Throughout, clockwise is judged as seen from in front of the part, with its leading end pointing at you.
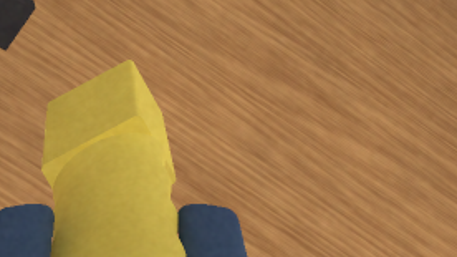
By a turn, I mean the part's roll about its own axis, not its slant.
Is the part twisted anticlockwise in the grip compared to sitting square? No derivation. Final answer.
no
